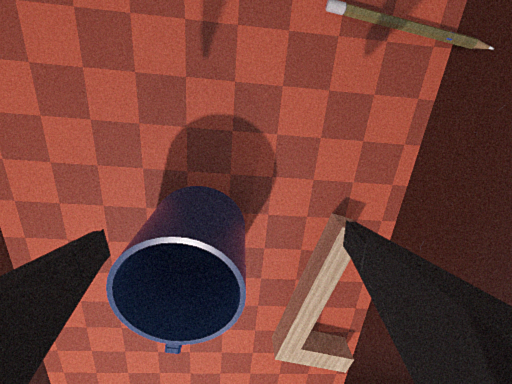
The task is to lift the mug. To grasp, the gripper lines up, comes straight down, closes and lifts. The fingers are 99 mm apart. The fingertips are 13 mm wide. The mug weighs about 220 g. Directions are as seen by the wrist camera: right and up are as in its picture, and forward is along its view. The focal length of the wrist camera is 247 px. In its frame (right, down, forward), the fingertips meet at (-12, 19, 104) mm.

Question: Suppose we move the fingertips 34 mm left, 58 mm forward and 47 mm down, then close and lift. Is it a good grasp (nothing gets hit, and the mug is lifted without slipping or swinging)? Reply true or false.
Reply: true

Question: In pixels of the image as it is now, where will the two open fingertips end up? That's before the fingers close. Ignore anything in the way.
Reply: (109, 296) and (261, 289)

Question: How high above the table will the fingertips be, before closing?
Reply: 76 mm
